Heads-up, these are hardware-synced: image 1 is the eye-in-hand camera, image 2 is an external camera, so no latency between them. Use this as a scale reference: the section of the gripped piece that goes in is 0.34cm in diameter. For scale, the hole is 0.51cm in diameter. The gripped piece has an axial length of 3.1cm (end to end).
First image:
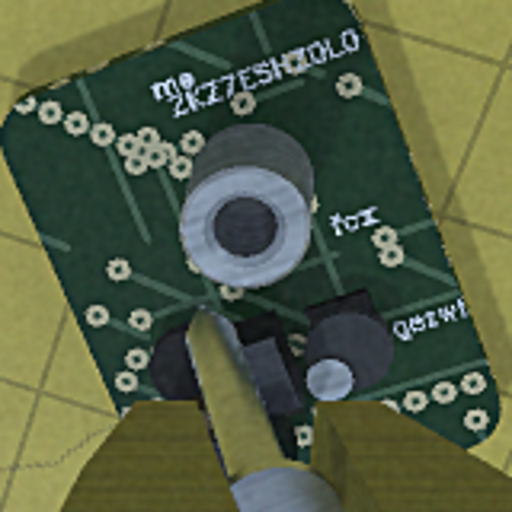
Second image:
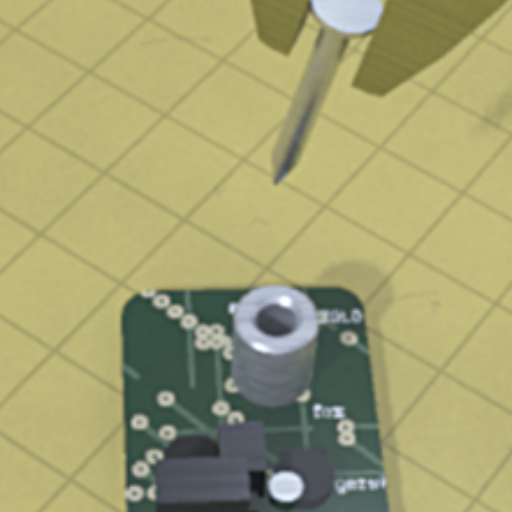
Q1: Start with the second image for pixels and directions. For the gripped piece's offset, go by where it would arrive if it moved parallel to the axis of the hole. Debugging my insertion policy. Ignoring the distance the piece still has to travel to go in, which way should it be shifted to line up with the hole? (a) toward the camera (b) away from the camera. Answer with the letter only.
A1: a

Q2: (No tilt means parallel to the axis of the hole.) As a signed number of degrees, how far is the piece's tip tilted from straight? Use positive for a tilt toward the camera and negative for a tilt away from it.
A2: -3.2°

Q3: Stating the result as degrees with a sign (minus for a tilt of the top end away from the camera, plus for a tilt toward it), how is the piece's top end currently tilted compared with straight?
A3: +3.2°

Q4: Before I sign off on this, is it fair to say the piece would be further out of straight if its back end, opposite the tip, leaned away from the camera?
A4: No

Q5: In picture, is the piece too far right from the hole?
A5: No

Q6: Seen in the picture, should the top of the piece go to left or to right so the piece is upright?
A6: left

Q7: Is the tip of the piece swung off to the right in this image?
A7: No.
